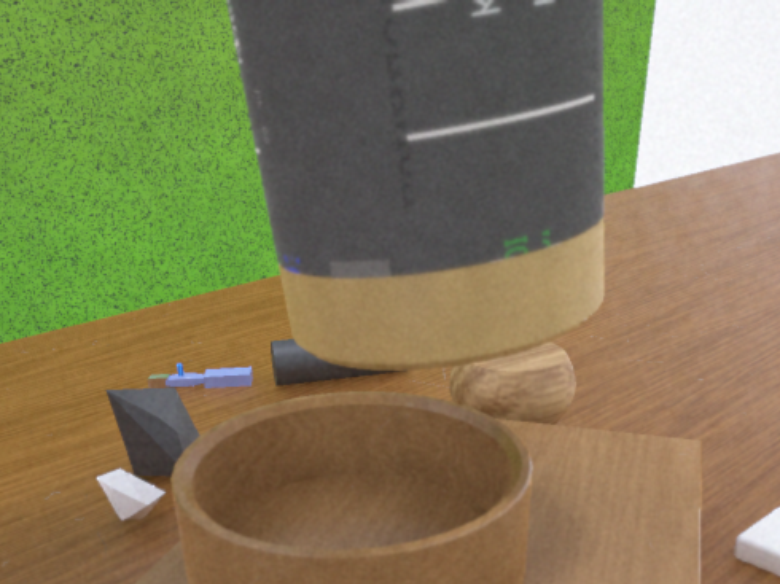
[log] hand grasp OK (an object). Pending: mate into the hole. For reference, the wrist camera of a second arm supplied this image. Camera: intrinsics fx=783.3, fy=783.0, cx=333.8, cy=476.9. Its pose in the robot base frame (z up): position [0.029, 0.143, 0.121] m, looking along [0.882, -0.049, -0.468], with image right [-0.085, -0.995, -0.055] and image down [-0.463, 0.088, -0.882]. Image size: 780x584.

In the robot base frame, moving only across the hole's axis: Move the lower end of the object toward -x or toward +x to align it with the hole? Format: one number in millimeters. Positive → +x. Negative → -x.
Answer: -4.7

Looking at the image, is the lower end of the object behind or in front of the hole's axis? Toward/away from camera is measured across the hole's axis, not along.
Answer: behind

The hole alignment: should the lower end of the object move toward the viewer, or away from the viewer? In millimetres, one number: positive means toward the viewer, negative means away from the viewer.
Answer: +7.8
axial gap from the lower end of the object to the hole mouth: 28.2 mm

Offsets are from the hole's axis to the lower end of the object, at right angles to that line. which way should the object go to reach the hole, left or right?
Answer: left

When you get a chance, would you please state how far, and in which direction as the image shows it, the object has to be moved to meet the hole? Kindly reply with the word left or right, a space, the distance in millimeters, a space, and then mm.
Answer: left 20.3 mm

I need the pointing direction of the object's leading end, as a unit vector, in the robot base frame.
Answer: [-0.01, -0.11, -0.99]
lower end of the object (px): [443, 316]
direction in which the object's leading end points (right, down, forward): [0.16, 0.87, 0.46]
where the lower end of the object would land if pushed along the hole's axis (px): [442, 439]

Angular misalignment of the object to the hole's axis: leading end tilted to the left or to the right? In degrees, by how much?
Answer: right, 6.2°

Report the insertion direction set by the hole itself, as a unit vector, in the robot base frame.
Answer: [0.00, 0.00, -1.00]
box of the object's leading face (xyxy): [303, 274, 593, 370]
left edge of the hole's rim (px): [194, 460]
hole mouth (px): [349, 457]
